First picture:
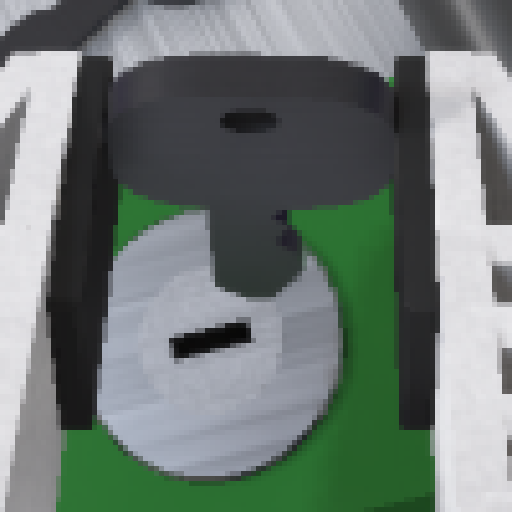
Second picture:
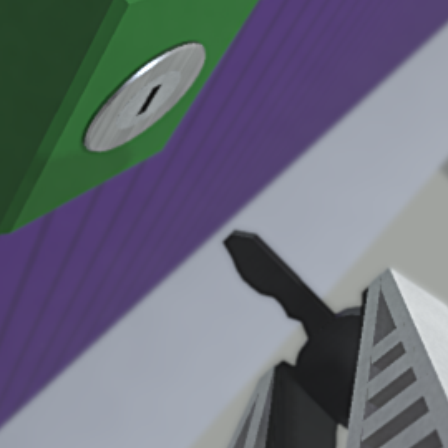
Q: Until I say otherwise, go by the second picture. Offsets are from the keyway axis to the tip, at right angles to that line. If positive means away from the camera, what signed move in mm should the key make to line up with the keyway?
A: -3 mm
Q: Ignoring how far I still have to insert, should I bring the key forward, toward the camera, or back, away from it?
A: I should bring it forward.
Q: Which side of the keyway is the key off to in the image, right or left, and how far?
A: Left, 6 mm
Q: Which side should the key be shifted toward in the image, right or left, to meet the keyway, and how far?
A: Right, 6 mm
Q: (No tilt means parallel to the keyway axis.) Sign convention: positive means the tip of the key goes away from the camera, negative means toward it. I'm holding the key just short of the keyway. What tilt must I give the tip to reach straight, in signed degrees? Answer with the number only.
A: 8
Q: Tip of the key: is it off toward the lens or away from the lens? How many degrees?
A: Toward the lens, 8°
